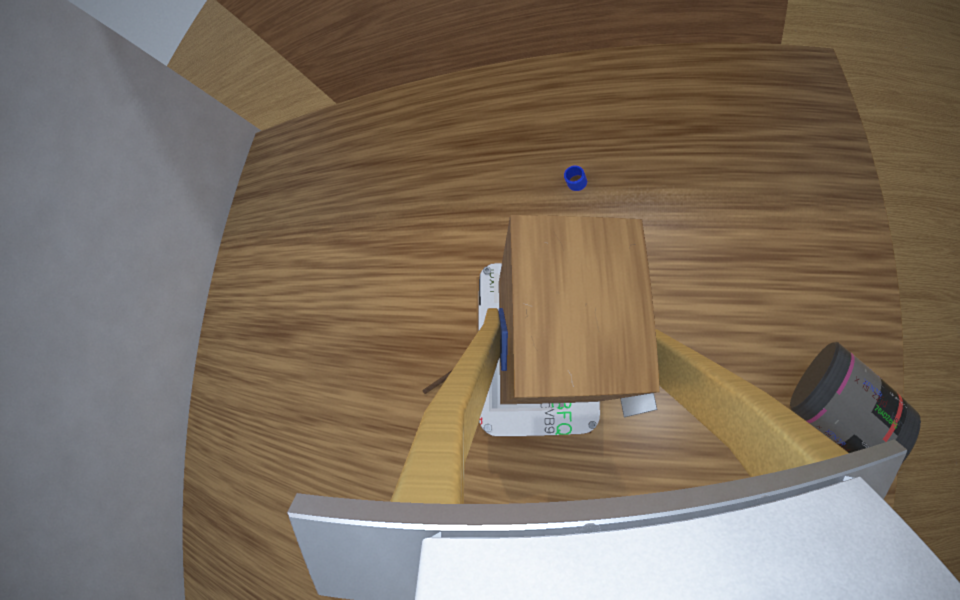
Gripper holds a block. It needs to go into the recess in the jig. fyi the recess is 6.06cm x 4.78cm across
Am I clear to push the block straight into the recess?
Yes. It's lined up and straight, so slide it straight in.
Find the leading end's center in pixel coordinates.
(547, 341)
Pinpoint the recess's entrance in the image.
(528, 362)
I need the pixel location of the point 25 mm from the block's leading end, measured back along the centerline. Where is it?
(557, 331)
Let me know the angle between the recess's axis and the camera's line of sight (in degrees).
10.0°
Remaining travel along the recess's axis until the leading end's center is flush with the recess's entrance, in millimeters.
Hard to tell from nearly end-on: probably 55 to 84 mm. A side view would settle it.
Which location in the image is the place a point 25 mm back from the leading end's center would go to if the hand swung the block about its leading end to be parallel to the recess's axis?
(557, 331)
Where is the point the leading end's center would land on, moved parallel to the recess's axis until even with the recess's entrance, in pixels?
(527, 362)
